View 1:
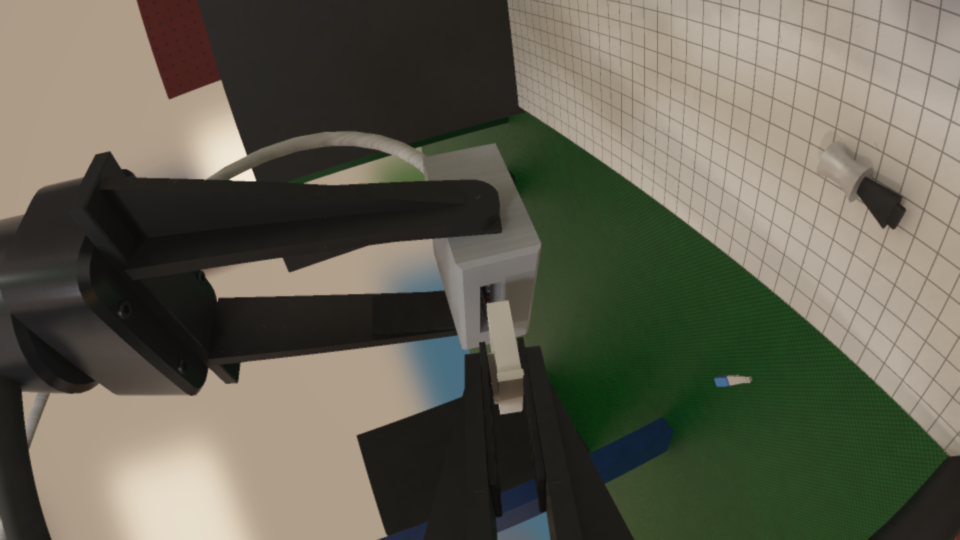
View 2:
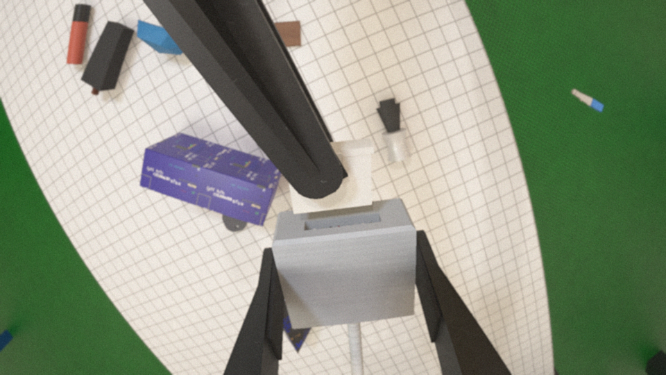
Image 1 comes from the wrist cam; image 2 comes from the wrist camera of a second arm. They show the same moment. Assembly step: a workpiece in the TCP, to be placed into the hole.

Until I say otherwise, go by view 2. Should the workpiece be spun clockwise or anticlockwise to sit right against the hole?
clockwise
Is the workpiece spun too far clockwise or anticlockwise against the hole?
anticlockwise
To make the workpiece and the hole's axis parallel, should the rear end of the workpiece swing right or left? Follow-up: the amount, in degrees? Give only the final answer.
Left, 2°
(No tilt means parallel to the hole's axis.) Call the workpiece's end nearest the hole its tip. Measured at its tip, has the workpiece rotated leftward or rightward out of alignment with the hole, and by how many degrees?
Leftward, 2°
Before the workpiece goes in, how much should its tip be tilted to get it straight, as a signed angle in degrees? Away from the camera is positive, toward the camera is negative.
-8°
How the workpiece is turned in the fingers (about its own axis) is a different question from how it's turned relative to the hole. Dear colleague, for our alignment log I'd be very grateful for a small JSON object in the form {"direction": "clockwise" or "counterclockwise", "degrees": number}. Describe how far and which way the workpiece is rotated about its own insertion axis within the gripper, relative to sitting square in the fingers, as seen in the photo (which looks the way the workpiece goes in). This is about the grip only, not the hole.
{"direction": "clockwise", "degrees": 2}
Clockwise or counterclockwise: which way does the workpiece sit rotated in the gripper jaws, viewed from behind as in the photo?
Clockwise
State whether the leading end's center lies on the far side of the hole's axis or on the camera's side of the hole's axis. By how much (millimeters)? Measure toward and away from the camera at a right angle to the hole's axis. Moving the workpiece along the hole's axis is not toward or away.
0 mm
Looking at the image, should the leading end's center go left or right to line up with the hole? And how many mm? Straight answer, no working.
Right, 2 mm
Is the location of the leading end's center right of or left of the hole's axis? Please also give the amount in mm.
Left, 2 mm
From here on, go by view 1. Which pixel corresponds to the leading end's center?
[498, 323]
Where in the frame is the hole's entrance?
[490, 309]
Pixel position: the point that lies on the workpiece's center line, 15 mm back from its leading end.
[508, 380]
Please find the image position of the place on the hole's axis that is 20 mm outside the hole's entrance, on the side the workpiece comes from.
[514, 379]
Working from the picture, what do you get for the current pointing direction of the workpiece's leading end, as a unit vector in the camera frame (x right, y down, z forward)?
[-0.14, -0.83, 0.53]
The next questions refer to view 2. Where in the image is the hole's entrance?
[342, 221]
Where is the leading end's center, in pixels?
[332, 205]
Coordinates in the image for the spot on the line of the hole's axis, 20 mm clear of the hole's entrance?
[335, 160]
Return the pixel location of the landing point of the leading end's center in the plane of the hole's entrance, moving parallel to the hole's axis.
[334, 221]
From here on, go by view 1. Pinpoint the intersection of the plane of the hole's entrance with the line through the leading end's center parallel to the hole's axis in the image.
[491, 303]
